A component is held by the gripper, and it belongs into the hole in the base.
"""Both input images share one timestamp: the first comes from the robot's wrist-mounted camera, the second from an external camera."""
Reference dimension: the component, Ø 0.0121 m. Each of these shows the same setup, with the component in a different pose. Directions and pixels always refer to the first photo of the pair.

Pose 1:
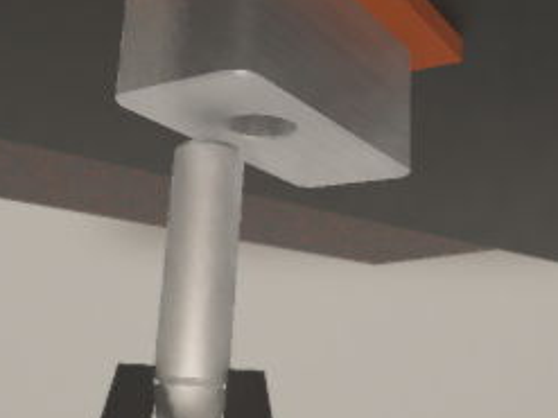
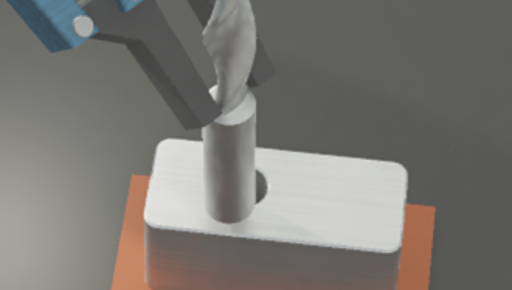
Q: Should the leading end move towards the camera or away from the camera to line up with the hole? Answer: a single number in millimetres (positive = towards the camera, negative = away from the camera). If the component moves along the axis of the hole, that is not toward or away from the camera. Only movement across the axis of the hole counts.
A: 4

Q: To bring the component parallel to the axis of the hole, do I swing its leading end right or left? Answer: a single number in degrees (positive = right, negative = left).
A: -1

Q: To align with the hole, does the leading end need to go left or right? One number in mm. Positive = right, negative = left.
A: 8
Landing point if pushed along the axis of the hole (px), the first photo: [211, 131]

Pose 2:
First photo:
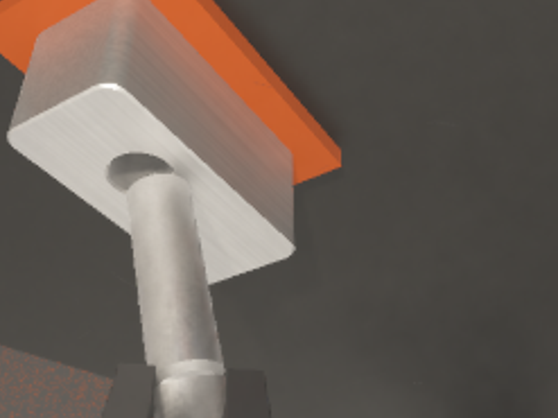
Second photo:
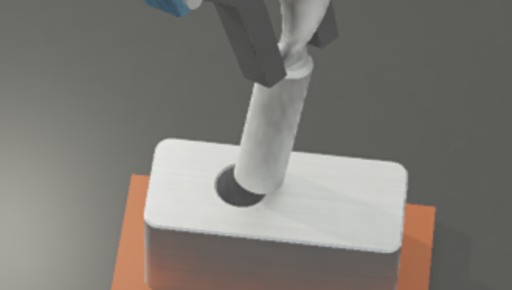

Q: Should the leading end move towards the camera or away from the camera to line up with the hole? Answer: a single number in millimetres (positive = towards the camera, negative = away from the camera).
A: 2

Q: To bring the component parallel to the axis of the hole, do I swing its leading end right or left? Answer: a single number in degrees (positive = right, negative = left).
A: 12

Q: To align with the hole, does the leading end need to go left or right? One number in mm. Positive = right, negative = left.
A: -3
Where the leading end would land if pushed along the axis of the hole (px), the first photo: [158, 184]

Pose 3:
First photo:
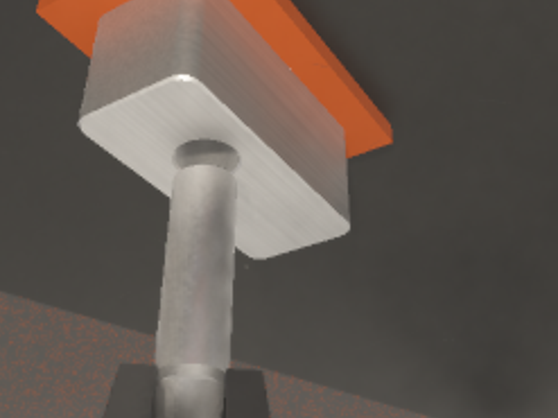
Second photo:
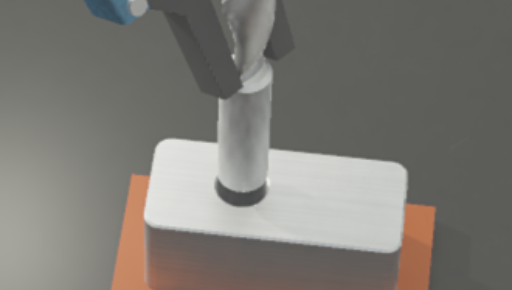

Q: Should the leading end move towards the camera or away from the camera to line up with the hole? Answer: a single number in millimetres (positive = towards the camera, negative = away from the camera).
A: 0

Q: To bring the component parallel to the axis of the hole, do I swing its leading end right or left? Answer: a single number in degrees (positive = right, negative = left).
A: 0

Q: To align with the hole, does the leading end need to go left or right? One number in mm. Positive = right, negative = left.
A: 0
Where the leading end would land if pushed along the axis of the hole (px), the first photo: [206, 160]
